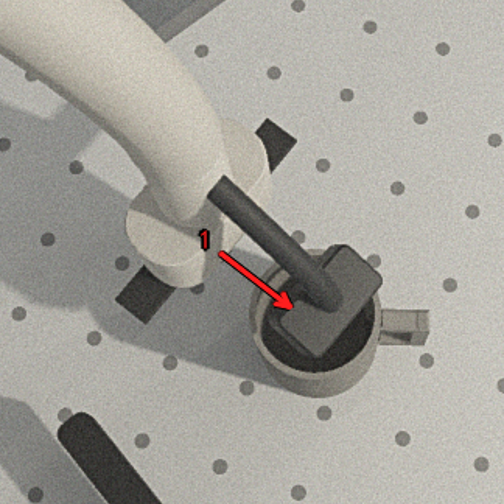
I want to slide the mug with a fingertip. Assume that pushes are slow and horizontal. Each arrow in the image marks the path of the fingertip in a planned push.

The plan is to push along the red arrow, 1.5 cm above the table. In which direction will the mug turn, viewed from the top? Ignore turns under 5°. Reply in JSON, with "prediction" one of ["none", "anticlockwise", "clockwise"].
{"prediction": "none"}

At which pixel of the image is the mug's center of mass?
(327, 328)
